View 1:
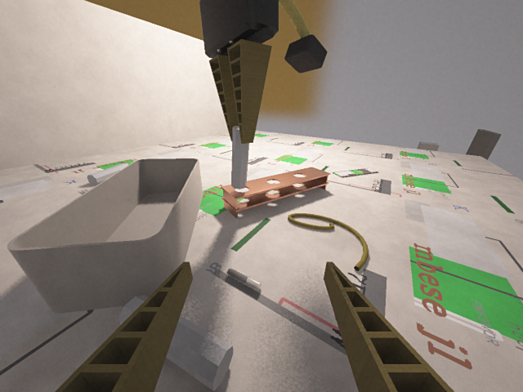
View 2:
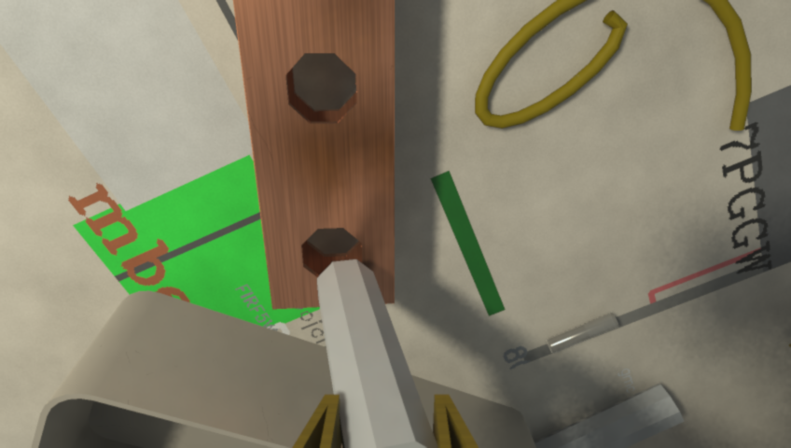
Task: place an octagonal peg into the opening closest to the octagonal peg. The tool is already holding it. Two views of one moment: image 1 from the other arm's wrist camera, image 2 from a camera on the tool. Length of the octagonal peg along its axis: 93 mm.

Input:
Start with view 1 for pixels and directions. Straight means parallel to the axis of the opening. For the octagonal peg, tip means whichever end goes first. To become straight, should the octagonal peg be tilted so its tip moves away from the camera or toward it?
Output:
It should be tilted so its tip moves toward the camera.

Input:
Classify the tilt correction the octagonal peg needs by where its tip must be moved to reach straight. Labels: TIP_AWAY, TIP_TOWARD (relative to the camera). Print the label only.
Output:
TIP_TOWARD

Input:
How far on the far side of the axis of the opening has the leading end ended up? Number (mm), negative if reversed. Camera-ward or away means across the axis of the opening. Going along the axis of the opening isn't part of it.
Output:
-9.1

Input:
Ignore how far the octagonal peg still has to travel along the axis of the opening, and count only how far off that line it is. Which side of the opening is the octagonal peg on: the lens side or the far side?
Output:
the lens side

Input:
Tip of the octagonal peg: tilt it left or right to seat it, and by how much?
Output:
Right by 4°

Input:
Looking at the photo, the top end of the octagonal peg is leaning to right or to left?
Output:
right
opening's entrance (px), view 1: (241, 188)
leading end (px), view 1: (238, 185)
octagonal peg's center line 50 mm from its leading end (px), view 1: (240, 157)
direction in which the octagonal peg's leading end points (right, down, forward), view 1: [-0.11, 0.83, 0.54]
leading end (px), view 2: (345, 285)
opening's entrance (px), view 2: (332, 254)
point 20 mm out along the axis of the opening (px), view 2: (330, 279)
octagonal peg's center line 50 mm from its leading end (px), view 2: (366, 364)
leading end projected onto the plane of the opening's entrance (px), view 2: (346, 272)
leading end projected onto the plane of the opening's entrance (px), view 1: (238, 191)

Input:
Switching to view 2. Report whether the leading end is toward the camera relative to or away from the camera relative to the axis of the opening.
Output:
away

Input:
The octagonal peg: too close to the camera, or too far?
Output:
Too far
